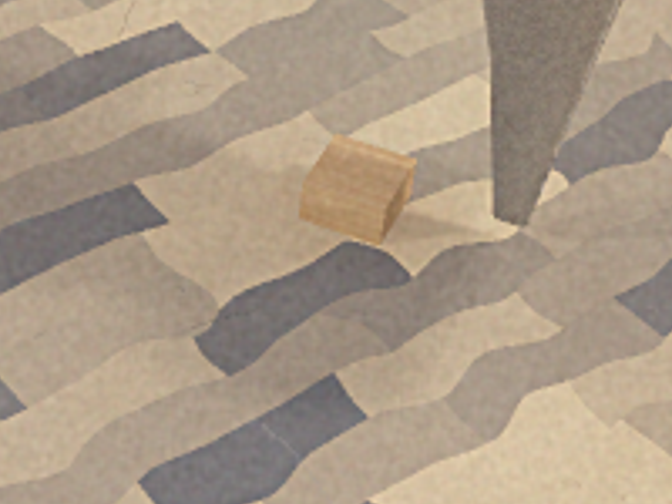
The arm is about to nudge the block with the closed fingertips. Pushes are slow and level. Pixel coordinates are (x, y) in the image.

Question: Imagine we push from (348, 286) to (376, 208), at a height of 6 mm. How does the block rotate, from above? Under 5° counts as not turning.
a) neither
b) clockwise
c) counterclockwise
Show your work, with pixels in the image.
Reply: In the image, it goes mostly up.
The center of mass is at (357, 189).
The push's line passes right of the center of mass.
Pushing up, right of the center of mass, turns it counterclockwise.
Answer: c
